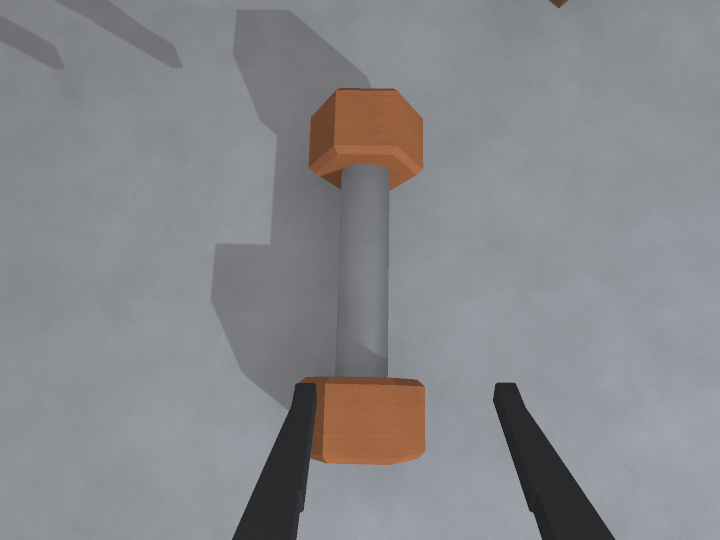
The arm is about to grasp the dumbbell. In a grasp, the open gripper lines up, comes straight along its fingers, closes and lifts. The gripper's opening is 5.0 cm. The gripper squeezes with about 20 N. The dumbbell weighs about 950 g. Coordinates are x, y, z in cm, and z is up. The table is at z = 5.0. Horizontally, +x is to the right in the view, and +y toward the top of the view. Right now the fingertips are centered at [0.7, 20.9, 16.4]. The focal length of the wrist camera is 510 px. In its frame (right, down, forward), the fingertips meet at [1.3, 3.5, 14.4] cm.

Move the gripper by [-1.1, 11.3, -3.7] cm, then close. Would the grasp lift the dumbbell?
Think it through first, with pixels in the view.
Open fingertips: [304, 106] and [427, 105]
Their height above the table: 7.7 cm
Way in: clear.
Between the pads: nothing. They close 3.3 cm short of it.
Answer: No

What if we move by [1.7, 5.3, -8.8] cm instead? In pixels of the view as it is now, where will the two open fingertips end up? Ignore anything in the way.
[371, 277] and [477, 277]

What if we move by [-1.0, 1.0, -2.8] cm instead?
[295, 362] and [442, 362]

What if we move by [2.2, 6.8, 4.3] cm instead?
[400, 90] and [617, 88]

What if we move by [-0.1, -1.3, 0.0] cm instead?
[312, 440] and [492, 440]
